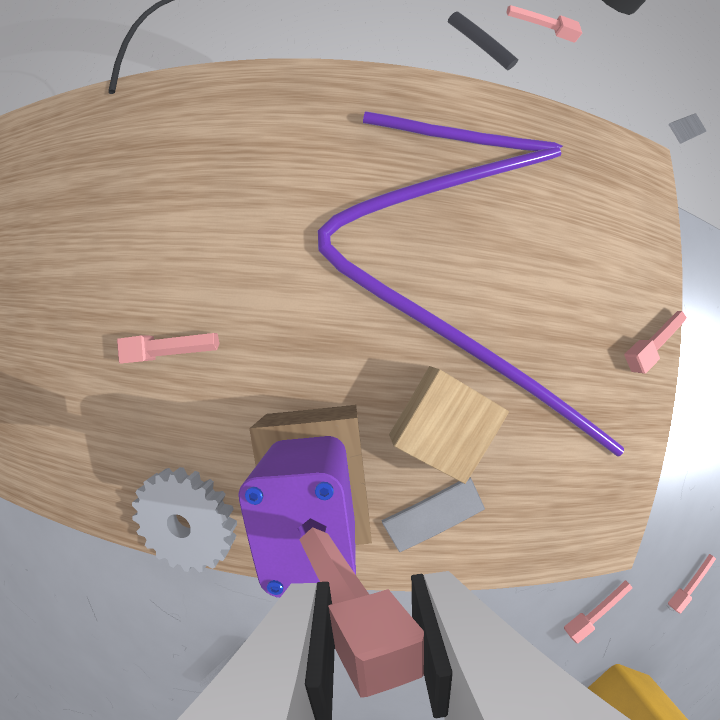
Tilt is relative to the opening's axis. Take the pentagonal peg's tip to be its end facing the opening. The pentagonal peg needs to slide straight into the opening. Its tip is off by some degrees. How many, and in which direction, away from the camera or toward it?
5.5 degrees, away from the camera.
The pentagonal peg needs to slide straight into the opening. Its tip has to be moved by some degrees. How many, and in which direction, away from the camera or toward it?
5.5 degrees, toward the camera.
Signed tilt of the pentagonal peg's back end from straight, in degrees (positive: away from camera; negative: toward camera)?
-5.5°
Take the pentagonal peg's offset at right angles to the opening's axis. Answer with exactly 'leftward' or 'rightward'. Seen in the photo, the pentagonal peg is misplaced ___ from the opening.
rightward
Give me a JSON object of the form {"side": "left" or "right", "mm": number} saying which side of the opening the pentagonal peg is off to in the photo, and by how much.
{"side": "right", "mm": 0.9}
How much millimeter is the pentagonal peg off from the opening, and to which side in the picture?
0.9 mm to the right
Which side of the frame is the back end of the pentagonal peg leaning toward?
Right
